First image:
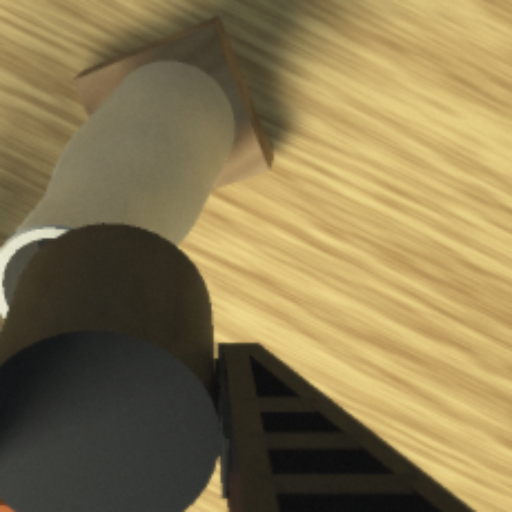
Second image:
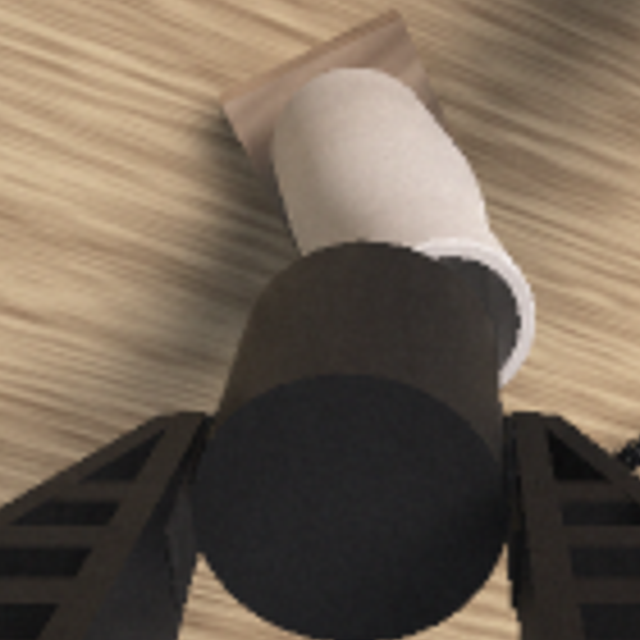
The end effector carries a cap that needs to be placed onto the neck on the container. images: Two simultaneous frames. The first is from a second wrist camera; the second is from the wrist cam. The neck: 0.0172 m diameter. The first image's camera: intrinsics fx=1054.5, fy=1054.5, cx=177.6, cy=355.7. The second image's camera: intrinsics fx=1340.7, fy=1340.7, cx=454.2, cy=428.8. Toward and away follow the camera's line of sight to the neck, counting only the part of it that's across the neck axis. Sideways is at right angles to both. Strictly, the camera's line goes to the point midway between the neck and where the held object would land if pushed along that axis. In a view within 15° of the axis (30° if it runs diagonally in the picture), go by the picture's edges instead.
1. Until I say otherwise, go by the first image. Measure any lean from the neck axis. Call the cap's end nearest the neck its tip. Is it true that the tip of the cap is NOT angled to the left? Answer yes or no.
no
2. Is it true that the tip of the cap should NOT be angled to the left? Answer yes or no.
yes
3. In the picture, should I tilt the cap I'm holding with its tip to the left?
No
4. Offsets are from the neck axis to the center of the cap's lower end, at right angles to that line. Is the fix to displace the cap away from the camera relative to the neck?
Yes
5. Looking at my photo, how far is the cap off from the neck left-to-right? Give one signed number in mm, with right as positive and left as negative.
+6.6 mm
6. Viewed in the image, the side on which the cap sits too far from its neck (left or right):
Right
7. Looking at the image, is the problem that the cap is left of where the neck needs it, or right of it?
It's right of it.
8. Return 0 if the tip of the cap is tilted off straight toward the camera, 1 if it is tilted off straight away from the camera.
1
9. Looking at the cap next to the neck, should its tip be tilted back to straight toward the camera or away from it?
Its tip should be tilted back toward the camera.
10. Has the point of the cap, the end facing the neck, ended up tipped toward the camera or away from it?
Away from it
